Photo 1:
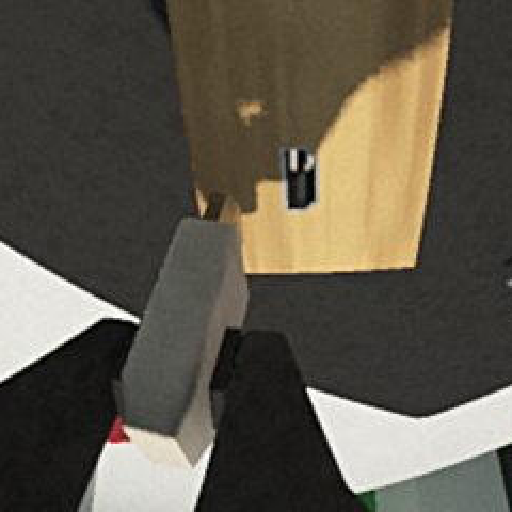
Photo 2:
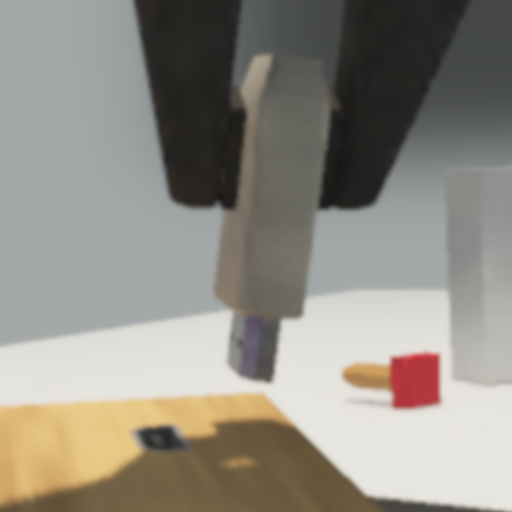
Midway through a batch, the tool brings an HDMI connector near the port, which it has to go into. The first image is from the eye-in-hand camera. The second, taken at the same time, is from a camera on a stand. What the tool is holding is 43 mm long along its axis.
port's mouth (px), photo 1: (301, 180)
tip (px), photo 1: (229, 220)
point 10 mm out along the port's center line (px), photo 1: (302, 221)
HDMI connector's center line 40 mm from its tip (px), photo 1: (164, 432)
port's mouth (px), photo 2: (159, 438)
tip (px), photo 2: (247, 373)
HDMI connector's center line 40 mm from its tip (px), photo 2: (285, 78)
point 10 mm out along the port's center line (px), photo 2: (157, 364)
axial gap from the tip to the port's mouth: 7.7 mm
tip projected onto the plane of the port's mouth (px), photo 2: (248, 429)
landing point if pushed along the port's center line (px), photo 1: (232, 190)
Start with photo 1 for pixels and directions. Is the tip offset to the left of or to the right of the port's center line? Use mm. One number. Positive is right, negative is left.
-12.3
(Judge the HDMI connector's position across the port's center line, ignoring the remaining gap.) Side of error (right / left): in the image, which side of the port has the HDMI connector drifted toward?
Left
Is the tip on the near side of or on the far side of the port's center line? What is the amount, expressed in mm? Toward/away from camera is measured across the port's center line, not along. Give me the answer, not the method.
far side, 3.3 mm
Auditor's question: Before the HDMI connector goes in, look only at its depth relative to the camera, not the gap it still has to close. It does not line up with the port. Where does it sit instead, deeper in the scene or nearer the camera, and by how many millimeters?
Deeper in the scene, 3.3 mm
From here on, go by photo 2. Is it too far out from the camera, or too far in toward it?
Too far out from the camera, 4.0 mm.
